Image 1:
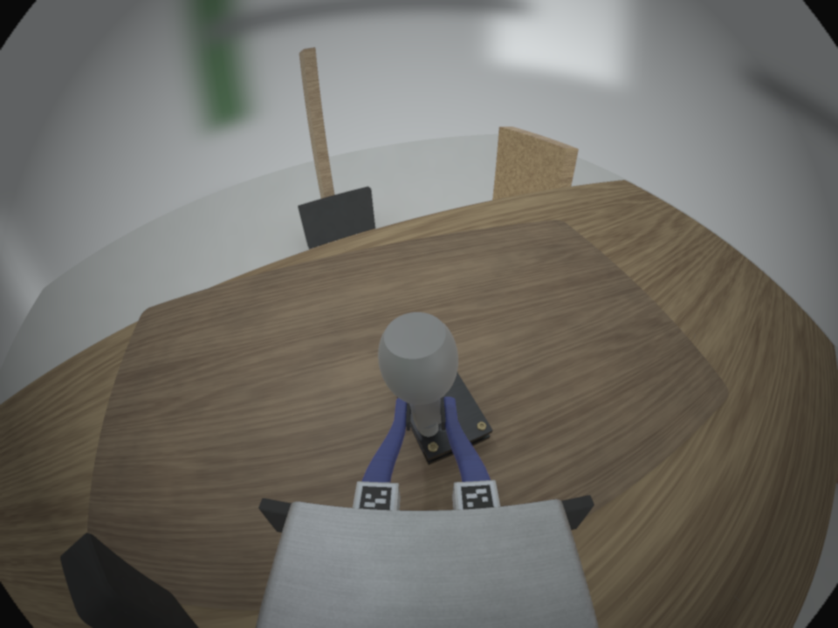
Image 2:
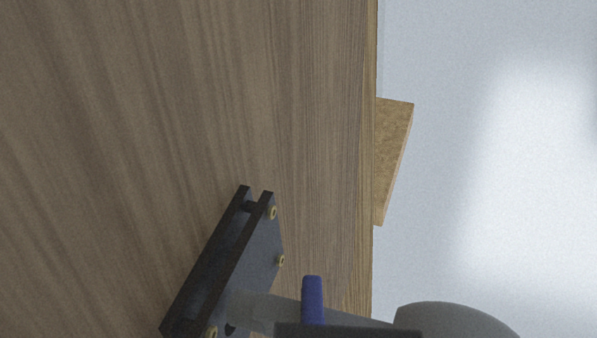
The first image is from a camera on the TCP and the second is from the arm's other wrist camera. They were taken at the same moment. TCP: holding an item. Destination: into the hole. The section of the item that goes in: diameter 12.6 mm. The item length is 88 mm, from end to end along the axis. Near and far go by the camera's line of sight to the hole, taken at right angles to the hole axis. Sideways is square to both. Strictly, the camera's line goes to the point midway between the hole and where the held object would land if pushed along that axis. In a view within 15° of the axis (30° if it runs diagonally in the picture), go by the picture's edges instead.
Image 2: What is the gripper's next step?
Tilt the item's back end 2° toward the bottom of the picture and 3° to the far side, pivoting on its tip. Shift the item 3 mm toward the bottom of the picture and 11 mm to the far side. Then push it straight in.
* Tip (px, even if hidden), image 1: (428, 427)
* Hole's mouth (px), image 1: (444, 421)
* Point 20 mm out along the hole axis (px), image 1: (445, 406)
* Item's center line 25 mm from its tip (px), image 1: (425, 409)
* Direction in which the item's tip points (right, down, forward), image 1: [0.09, 0.70, 0.71]
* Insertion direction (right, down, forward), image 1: [0.02, 0.71, 0.70]
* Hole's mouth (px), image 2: (233, 316)
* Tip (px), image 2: (234, 306)
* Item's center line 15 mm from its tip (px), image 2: (275, 317)
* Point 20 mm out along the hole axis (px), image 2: (286, 333)
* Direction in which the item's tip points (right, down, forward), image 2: [-0.94, -0.15, 0.32]
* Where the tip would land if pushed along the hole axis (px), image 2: (227, 304)
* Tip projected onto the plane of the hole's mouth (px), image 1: (428, 429)

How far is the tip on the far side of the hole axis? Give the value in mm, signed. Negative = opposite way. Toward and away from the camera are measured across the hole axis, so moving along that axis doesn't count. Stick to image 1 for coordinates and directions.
-6

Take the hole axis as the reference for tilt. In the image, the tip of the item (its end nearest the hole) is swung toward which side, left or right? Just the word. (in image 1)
right

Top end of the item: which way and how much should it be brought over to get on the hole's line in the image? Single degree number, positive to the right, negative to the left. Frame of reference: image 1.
4°
